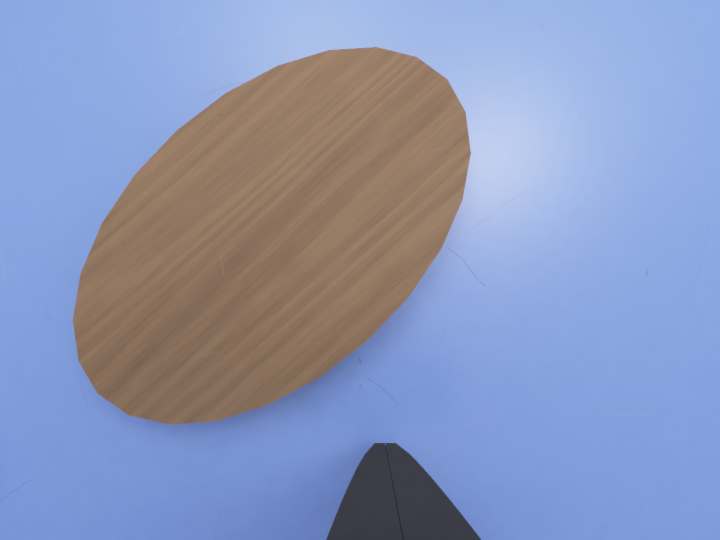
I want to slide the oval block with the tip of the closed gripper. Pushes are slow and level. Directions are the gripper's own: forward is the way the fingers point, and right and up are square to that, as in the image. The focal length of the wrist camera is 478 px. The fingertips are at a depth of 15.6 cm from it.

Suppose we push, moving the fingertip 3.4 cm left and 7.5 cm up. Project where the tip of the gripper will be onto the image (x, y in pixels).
(278, 236)

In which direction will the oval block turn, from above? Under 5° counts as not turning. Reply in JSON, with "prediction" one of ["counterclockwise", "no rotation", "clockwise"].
{"prediction": "no rotation"}

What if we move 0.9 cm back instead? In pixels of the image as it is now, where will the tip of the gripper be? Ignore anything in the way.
(387, 477)
